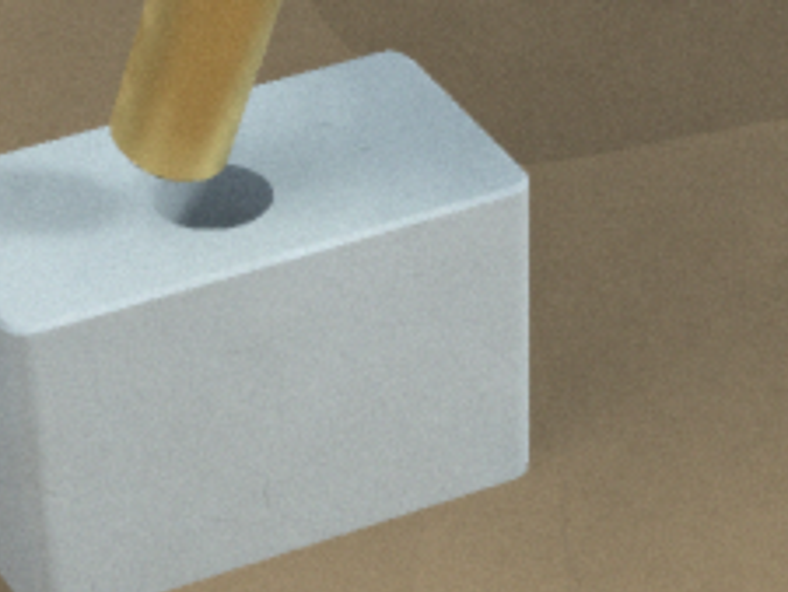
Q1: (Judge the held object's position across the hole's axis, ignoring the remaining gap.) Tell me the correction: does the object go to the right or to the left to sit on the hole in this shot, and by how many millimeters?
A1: To the right, 4.4 millimeters
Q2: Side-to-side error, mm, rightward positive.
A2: -4.4 mm
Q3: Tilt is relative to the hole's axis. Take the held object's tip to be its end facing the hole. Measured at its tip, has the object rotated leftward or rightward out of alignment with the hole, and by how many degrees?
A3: Leftward, 17°
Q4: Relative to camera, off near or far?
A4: Near
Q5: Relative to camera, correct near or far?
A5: Far
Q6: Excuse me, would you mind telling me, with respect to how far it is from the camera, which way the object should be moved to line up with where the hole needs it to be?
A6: Farther from the camera
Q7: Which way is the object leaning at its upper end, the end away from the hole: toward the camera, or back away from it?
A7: Toward the camera
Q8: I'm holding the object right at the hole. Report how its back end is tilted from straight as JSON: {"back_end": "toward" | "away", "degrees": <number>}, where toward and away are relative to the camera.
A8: {"back_end": "toward", "degrees": 8}
